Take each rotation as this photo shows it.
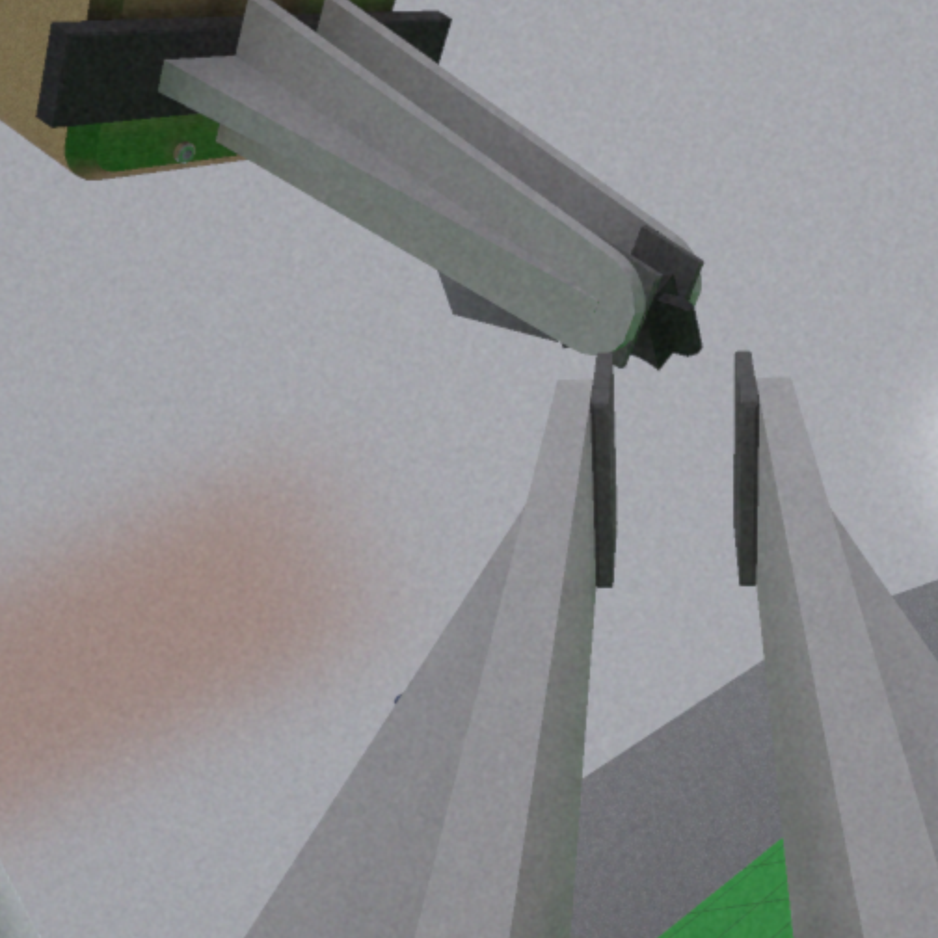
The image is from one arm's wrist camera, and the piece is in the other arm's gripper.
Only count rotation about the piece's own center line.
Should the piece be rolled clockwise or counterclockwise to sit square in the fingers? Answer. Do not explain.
clockwise
